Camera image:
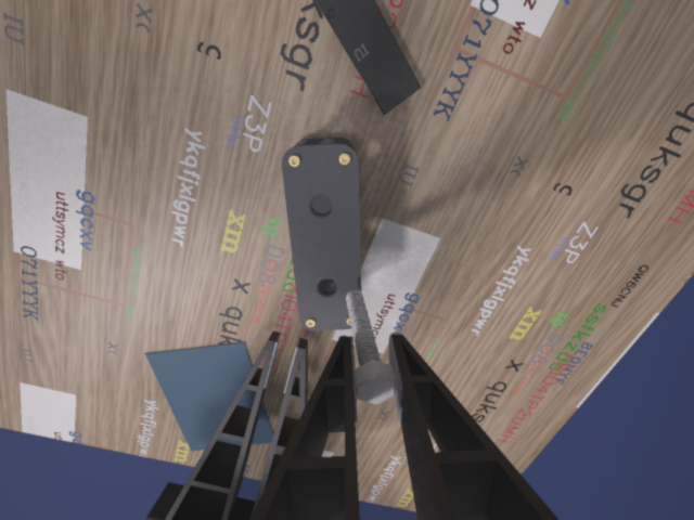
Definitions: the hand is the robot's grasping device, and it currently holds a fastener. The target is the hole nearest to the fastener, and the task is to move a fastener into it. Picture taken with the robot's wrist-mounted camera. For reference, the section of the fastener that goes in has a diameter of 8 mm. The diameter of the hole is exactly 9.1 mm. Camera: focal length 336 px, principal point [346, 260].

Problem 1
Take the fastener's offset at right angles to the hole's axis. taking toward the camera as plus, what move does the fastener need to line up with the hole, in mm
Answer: +1 mm

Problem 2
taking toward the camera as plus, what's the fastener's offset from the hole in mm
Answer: -1 mm

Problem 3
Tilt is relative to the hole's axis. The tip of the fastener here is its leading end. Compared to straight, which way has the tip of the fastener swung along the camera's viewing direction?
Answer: Toward the camera

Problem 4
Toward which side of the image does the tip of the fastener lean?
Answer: Left

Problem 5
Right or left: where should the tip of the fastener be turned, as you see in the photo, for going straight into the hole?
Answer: right

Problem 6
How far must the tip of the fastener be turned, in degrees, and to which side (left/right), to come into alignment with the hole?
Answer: 6 degrees, right

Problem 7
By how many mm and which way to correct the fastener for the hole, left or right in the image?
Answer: 12 mm left

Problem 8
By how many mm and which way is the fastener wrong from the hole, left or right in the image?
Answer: 12 mm right
